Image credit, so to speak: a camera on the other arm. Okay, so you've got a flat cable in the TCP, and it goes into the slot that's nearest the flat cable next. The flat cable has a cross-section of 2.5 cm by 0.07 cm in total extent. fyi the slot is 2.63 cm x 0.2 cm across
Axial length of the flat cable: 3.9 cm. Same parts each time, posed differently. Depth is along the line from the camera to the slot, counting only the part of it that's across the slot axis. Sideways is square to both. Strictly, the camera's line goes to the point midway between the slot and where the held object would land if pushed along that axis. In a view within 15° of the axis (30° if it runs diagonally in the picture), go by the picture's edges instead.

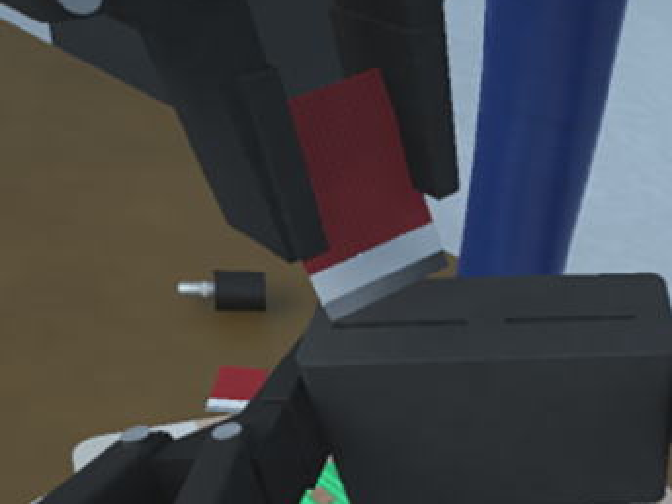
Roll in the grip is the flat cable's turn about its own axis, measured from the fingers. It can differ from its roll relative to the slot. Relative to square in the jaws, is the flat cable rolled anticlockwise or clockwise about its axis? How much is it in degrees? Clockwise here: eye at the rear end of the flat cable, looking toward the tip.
15.1° clockwise

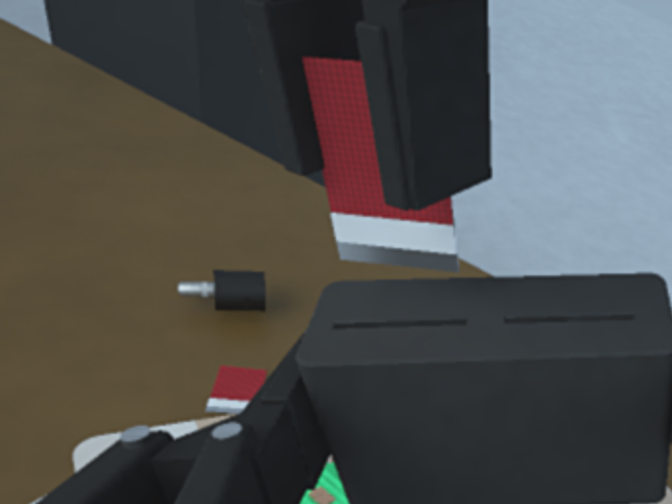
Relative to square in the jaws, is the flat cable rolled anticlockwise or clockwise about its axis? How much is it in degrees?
23.4° anticlockwise
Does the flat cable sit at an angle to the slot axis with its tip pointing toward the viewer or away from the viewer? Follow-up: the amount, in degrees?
4.2° toward

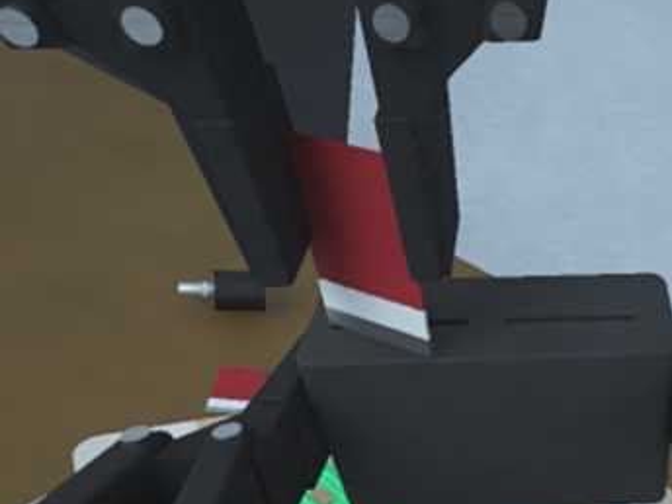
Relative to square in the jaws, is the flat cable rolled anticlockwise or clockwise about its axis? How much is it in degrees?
30.8° clockwise
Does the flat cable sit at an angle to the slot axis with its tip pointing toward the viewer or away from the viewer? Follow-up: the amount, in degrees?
2.8° toward
